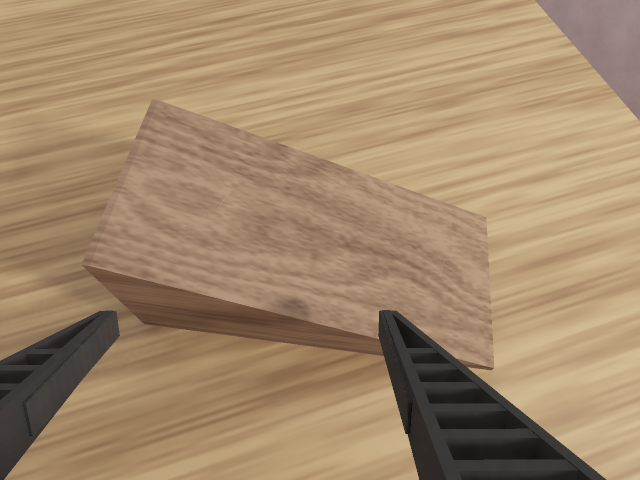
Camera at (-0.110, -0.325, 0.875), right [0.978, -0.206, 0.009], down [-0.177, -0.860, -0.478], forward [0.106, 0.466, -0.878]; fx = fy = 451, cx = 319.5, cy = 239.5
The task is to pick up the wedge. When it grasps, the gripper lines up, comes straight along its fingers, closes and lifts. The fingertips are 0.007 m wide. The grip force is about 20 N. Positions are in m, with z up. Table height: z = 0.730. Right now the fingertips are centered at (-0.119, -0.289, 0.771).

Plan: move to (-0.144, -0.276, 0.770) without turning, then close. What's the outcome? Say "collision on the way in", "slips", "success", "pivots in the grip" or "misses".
misses
